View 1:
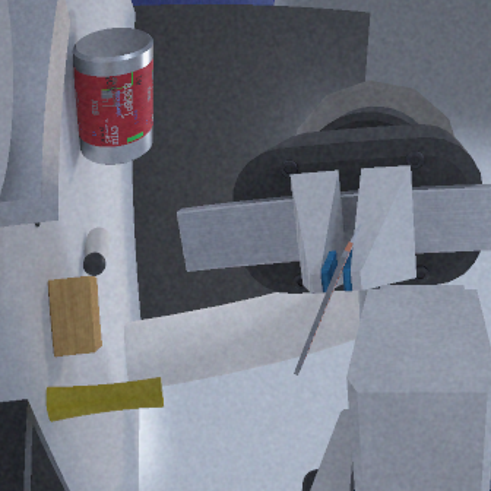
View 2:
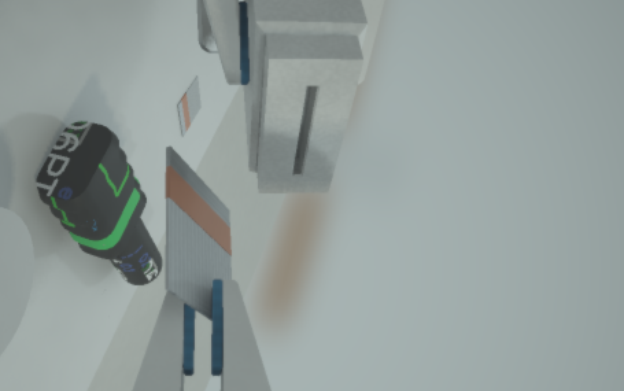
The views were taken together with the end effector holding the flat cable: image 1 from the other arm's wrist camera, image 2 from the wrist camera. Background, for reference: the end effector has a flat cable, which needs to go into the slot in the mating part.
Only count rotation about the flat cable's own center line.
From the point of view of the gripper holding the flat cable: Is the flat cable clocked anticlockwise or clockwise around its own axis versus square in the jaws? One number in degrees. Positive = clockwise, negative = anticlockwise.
-27
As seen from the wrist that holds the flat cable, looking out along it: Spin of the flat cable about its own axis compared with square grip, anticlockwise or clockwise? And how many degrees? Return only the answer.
27 degrees anticlockwise
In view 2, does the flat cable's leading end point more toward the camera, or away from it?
Away
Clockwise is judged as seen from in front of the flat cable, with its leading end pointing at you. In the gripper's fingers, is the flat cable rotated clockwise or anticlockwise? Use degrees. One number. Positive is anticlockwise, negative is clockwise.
-27
